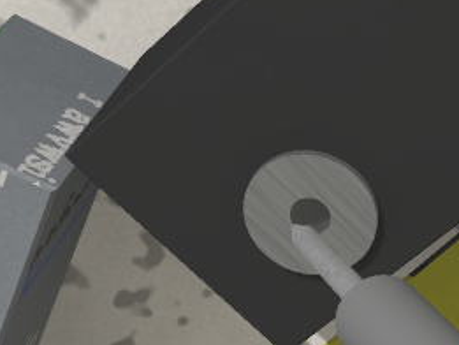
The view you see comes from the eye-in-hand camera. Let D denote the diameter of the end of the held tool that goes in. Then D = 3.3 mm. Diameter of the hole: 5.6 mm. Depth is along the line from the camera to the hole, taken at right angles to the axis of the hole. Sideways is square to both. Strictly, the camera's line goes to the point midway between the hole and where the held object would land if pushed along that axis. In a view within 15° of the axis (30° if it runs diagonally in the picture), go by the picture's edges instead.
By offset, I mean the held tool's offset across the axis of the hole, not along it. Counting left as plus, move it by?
-2 mm
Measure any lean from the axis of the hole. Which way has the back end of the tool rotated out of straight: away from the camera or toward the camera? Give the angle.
Toward the camera, 17°
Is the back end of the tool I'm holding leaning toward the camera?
Yes.
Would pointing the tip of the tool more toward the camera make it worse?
No
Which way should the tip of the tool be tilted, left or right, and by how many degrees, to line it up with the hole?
Right, 21 degrees
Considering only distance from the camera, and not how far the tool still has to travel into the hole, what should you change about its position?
Move it farther from the camera
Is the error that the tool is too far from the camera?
No
